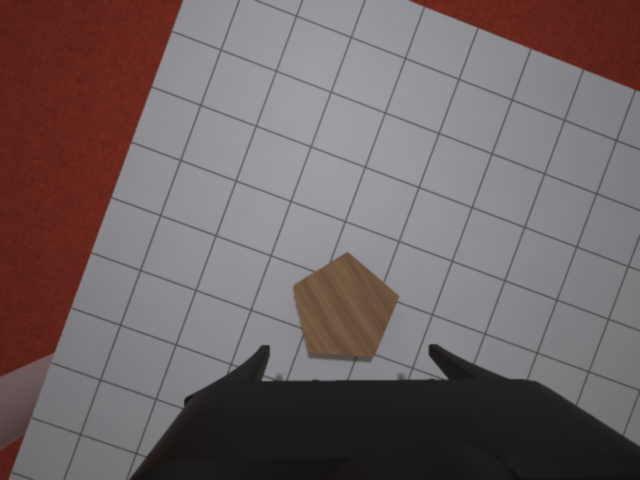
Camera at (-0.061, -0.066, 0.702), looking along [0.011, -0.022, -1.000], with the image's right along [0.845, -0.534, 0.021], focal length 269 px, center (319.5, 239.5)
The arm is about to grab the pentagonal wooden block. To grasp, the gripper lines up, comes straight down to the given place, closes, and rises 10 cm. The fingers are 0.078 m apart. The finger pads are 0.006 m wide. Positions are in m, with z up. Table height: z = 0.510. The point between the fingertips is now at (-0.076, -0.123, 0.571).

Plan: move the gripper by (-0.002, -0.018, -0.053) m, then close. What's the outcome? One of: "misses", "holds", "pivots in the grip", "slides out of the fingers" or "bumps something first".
holds

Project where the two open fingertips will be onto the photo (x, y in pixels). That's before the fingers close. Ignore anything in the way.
(293, 341) and (406, 340)

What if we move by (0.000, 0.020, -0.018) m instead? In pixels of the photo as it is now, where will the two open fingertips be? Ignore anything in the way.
(256, 306) and (396, 306)

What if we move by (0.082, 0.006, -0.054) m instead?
(378, 246) and (489, 246)
